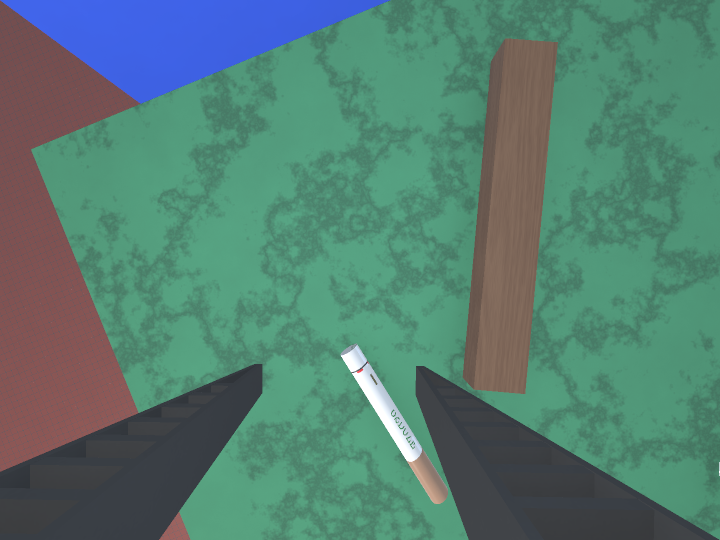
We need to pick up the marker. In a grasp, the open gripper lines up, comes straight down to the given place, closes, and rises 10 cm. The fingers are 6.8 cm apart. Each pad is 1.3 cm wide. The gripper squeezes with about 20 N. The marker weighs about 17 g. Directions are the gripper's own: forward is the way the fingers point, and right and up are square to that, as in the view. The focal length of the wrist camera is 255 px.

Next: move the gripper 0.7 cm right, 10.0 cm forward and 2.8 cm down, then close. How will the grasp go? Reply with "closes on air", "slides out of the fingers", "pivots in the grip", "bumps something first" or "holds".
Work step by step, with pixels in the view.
Open fingertips: [317, 359] and [398, 360]
Their height above the table: 0.4 cm
Way in: clear.
The fingers overlap it by 1.3 cm from their tips.
Width at the pads: 2.6 cm
Once gripped, the pads press on it head-on.
Weight: about 17 g
Center of mass: [394, 422], 5.9 cm horizontally from the middle of where it's gripped
The pads can hold that.
Answer: holds
